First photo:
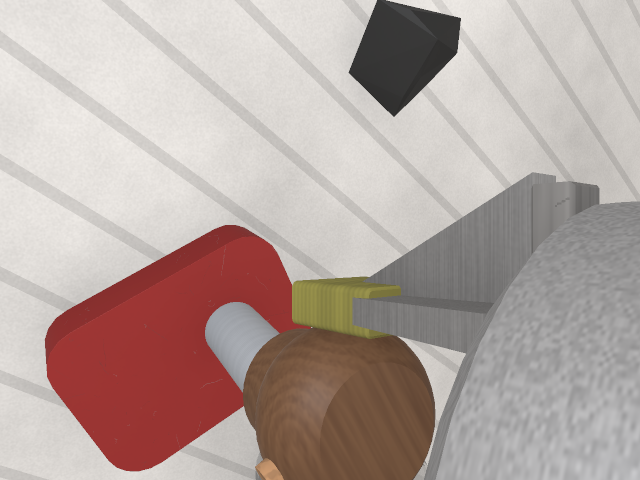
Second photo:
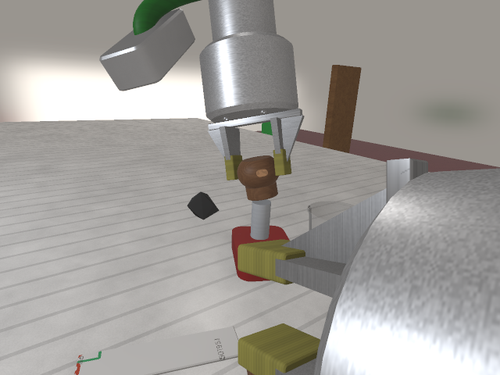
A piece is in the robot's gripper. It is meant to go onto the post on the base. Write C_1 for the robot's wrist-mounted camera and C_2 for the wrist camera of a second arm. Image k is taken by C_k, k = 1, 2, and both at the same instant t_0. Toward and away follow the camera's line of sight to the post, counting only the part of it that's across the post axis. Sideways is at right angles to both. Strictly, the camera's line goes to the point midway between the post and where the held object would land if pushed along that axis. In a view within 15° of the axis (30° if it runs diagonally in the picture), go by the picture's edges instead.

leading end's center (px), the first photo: (297, 386)
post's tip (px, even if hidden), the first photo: (278, 380)
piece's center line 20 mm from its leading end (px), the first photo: (339, 409)
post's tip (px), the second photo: (261, 201)
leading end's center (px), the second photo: (262, 196)
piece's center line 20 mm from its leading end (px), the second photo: (259, 174)
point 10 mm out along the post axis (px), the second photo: (262, 191)
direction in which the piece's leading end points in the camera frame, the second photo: [0.17, 0.96, 0.24]
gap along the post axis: 4.4 mm
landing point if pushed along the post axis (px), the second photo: (262, 200)
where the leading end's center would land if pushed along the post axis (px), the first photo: (289, 377)

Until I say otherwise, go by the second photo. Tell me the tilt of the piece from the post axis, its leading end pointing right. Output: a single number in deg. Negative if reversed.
13

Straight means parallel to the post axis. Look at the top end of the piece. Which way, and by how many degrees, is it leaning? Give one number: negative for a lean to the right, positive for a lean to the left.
+13°

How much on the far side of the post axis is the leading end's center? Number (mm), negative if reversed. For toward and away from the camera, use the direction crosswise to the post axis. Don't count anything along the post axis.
3.0

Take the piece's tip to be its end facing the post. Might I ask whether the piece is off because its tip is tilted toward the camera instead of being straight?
Yes

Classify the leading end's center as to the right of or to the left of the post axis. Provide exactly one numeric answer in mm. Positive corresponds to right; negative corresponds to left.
0.7

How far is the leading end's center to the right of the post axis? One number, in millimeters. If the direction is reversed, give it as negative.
0.7
